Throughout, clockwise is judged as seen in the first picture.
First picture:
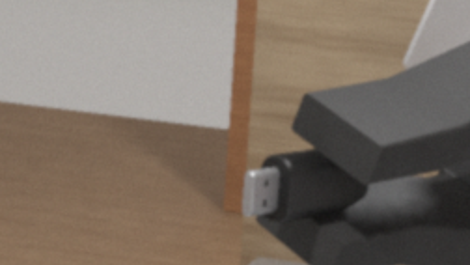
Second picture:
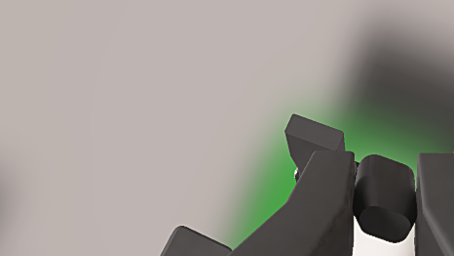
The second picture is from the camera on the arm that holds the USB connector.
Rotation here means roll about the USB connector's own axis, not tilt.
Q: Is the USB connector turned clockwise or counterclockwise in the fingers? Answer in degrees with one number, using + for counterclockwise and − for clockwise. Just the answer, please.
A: 20
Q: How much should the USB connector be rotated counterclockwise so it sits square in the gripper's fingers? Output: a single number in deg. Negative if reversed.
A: -20
